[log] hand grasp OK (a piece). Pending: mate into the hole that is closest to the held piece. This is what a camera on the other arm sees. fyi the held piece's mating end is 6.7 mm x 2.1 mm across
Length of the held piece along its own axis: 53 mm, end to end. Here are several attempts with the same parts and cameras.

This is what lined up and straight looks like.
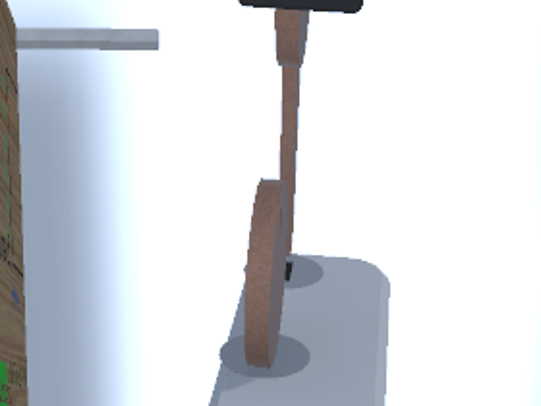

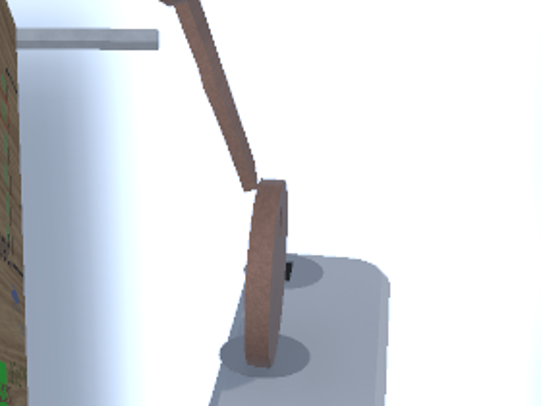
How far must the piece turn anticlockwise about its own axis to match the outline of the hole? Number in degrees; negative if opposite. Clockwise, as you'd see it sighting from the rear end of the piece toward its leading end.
3

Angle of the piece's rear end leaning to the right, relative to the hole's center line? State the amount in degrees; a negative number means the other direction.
-20
